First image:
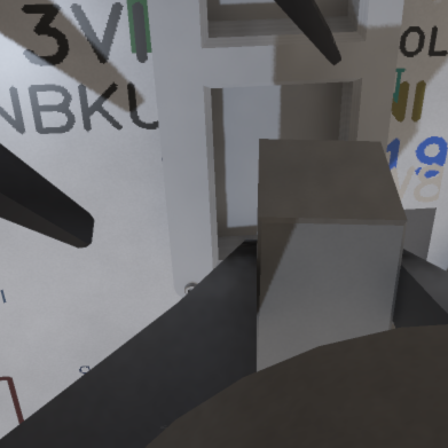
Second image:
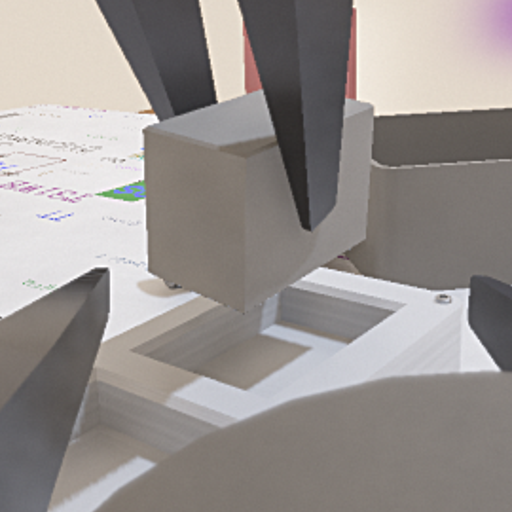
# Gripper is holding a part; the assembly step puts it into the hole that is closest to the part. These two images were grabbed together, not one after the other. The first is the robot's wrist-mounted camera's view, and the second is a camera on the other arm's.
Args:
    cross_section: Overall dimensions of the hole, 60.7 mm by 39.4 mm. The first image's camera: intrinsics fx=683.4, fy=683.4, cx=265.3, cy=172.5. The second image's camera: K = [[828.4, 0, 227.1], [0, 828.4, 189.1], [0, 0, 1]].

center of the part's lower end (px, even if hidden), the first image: [313, 224]
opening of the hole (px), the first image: [281, 181]
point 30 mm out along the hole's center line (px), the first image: [297, 244]
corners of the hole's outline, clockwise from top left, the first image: [211, 91], [354, 84], [340, 255], [218, 264]
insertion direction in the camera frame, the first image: [-0.12, -0.54, 0.83]
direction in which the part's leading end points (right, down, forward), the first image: [0.00, -0.48, 0.88]
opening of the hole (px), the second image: [274, 326]
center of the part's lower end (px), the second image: [261, 257]
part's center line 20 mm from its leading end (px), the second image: [262, 187]
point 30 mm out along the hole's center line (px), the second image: [271, 216]
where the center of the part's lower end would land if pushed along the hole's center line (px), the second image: [263, 315]
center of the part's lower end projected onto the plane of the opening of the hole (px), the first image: [303, 190]

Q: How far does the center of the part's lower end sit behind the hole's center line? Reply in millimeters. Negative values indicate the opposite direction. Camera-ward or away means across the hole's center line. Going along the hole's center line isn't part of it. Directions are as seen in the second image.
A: 7.2

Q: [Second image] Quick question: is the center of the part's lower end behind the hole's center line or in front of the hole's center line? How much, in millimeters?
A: 7.2 mm behind

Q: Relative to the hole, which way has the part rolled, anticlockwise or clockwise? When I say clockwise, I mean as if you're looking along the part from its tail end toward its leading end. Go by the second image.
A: clockwise

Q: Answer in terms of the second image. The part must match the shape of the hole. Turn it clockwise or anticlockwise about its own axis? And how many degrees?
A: 2° anticlockwise

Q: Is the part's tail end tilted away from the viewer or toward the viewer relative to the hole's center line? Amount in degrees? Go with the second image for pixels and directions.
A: 8° toward

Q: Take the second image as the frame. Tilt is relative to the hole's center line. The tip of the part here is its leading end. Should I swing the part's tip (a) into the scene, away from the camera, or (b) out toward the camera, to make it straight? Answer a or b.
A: b

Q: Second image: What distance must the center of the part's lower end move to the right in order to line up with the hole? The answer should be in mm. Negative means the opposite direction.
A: 3.0

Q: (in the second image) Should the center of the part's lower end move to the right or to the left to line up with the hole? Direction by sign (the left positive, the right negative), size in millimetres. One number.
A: -3.0

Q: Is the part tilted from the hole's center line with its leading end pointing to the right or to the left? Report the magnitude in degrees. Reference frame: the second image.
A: 3° left

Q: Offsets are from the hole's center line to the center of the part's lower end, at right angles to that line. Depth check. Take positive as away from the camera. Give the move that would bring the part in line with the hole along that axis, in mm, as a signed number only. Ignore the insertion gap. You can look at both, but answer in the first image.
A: -5.5
